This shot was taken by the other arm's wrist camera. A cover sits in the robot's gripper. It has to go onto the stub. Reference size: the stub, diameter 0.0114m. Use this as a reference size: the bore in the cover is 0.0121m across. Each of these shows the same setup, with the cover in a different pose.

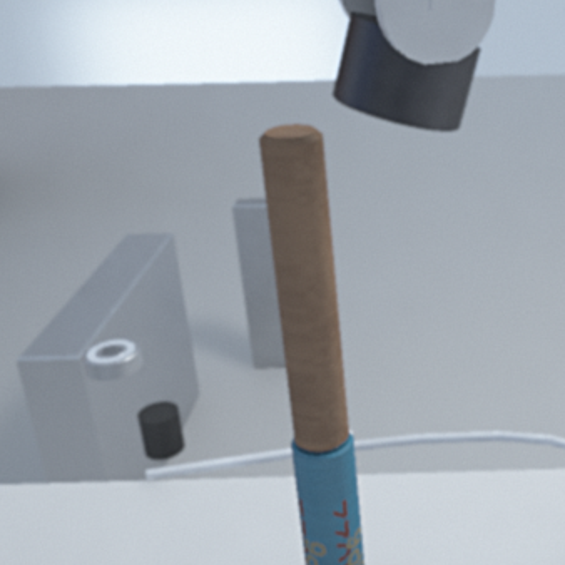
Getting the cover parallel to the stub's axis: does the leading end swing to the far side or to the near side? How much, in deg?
3° to the far side
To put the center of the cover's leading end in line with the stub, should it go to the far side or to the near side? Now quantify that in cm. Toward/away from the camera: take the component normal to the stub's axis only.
0.86 cm to the far side
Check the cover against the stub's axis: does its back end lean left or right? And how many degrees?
17° right
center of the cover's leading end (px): (396, 111)
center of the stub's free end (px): (290, 130)
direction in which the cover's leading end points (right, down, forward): [-0.26, 0.92, 0.30]

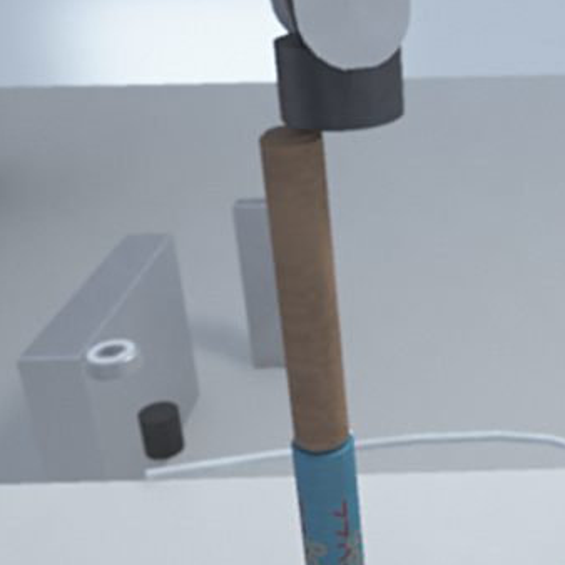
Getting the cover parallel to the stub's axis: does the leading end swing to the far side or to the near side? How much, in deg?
0°
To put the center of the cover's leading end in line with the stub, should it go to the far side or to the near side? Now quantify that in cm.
0.17 cm to the near side
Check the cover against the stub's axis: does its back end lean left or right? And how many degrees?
0°
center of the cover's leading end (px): (343, 115)
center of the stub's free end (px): (290, 130)
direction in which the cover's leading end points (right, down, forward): [0.02, 0.92, 0.40]

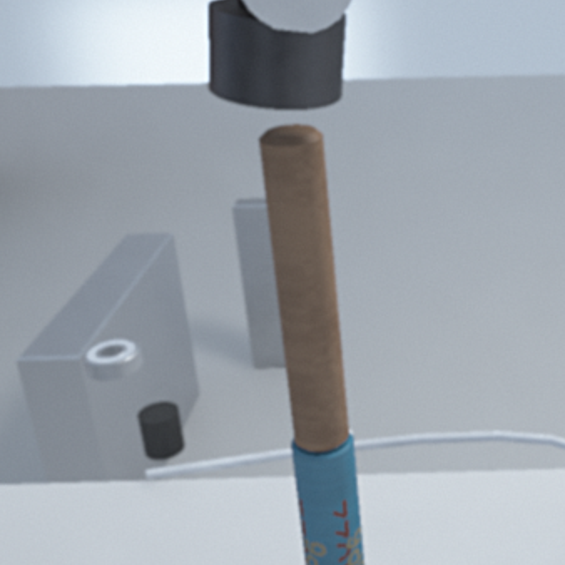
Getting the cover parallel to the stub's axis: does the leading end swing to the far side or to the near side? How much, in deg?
2° to the near side
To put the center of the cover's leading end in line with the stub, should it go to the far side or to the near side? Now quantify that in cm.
0.36 cm to the far side
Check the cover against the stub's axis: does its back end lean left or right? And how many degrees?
8° right
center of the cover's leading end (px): (276, 92)
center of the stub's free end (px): (290, 130)
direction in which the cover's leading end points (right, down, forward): [-0.12, 0.91, 0.41]

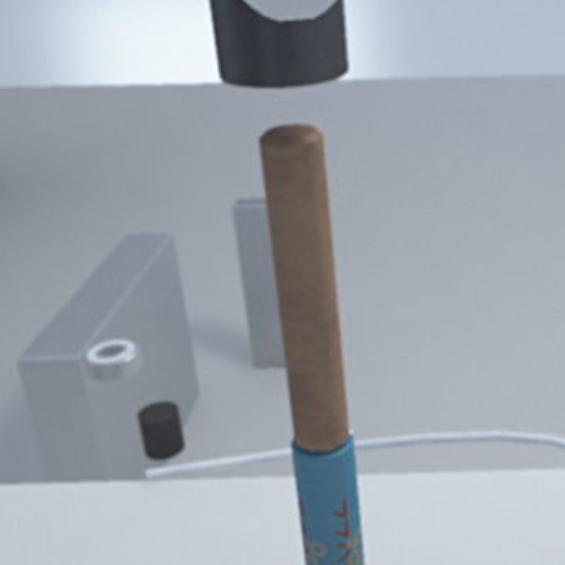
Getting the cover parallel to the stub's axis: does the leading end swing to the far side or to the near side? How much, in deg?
0°
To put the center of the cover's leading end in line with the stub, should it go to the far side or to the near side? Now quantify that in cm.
0.01 cm to the near side
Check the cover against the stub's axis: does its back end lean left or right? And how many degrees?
0°
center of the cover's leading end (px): (284, 73)
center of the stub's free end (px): (290, 130)
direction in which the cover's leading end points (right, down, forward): [0.02, 0.91, 0.41]

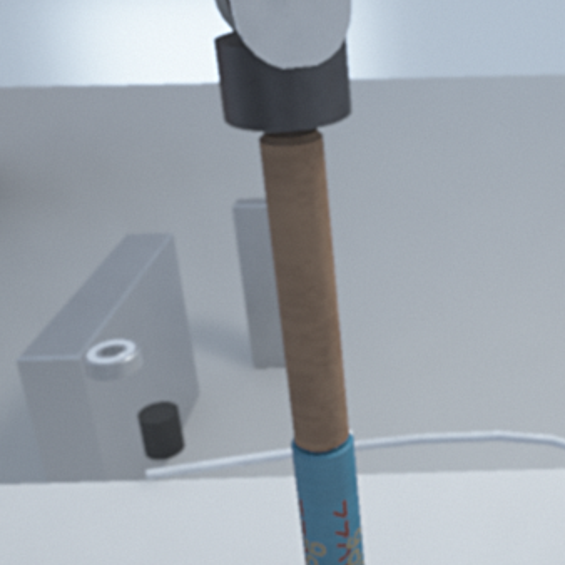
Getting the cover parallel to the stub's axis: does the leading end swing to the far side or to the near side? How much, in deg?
0°
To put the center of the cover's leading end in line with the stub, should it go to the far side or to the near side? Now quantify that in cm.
0.00 cm
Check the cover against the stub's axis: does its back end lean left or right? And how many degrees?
0°
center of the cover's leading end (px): (288, 115)
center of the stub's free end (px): (290, 130)
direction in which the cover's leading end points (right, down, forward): [0.02, 0.92, 0.40]

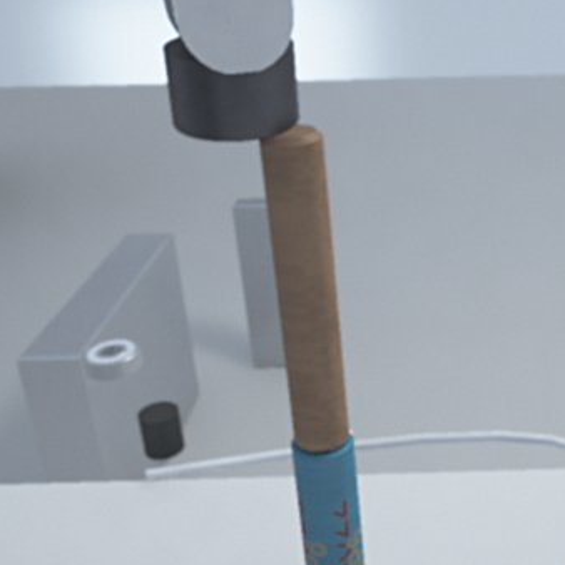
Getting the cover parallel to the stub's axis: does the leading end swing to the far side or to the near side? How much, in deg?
5° to the near side
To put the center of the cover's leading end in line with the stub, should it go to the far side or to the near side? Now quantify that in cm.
0.58 cm to the near side
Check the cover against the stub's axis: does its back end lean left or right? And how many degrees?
1° right
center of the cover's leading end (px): (237, 120)
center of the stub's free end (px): (290, 130)
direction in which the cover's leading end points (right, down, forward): [-0.03, 0.88, 0.47]

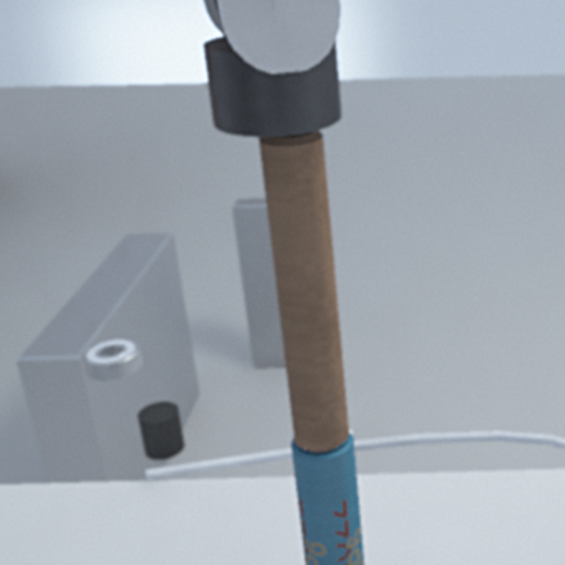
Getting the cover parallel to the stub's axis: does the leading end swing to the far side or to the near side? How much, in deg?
0°
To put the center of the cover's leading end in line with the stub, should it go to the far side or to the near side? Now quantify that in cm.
0.02 cm to the far side
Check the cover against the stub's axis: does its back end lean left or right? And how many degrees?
0°
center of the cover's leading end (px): (278, 120)
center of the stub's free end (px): (290, 130)
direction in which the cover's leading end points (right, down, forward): [0.02, 0.92, 0.40]

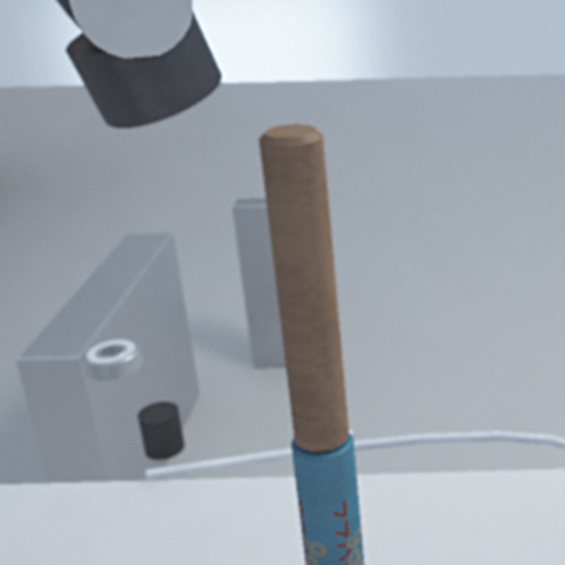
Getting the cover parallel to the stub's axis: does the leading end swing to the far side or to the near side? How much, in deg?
7° to the near side
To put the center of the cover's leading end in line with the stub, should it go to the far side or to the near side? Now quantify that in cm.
1.07 cm to the near side
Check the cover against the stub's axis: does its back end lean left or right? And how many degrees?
16° left
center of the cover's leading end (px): (164, 97)
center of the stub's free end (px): (290, 130)
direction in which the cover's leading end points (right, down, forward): [0.26, 0.79, 0.56]
